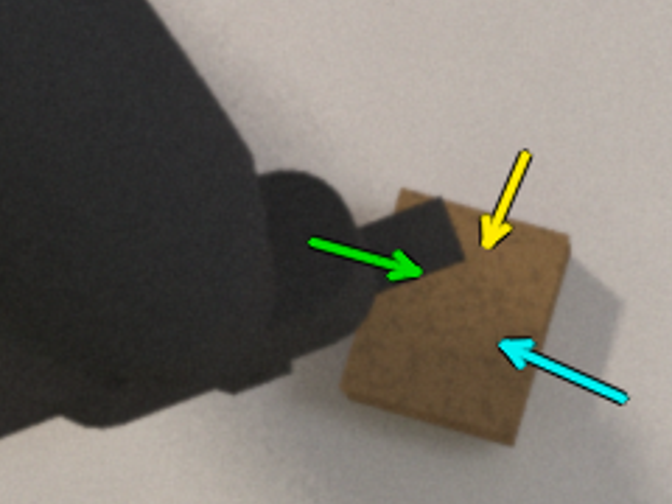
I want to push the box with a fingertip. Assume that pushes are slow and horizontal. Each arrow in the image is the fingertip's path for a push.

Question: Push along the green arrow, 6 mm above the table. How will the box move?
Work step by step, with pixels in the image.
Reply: The push goes from (312, 242) to (416, 271).
In the image, it goes mostly right.
The center of mass is at (457, 318). Projected to the push's height, it's at (459, 324).
The push's line passes above the center of mass.
Pushing right, above the center of mass, turns it clockwise.
Answer: It slides, and turns clockwise by about 15° (seen from above).
